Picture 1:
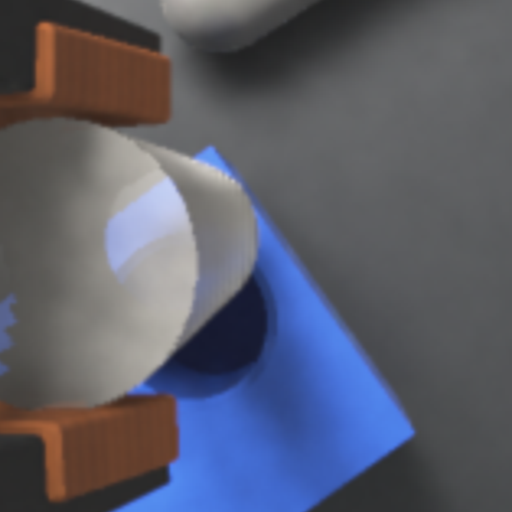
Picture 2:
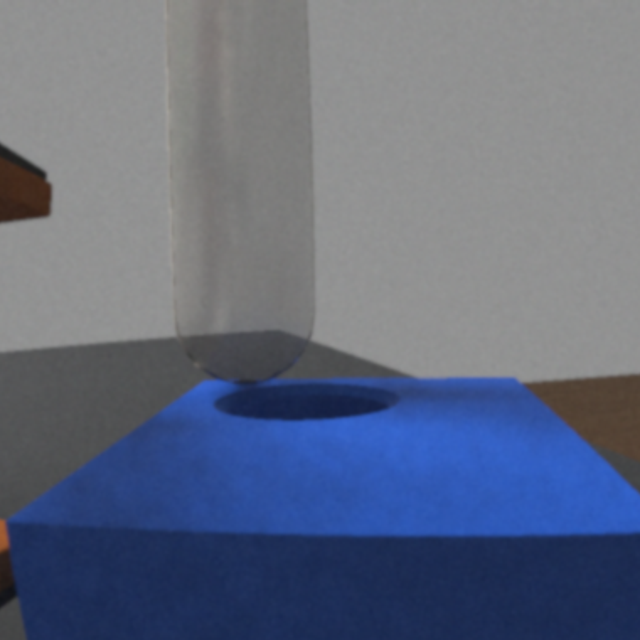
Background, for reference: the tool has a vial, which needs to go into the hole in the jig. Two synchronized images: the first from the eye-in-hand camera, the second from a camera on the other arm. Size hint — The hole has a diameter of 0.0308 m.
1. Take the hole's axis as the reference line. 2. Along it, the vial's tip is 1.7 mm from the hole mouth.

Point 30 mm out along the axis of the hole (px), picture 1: (169, 331)
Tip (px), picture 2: (245, 382)
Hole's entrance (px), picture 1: (188, 322)
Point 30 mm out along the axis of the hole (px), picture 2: (300, 236)
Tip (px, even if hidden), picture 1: (190, 235)
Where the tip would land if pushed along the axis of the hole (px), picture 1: (191, 235)
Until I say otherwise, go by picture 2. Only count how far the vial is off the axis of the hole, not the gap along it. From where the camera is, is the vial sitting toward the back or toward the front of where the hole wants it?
back
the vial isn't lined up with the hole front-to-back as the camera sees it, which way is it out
back, away from the camera
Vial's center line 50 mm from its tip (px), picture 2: (239, 133)
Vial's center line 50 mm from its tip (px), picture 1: (155, 243)
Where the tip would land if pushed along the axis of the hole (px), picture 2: (246, 390)
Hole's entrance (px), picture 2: (306, 399)
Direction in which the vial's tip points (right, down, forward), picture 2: [0.03, 0.97, 0.25]
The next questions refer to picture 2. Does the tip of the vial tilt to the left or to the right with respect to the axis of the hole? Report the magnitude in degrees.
Left, 2 degrees
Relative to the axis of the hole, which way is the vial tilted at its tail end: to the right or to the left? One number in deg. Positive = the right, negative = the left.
2
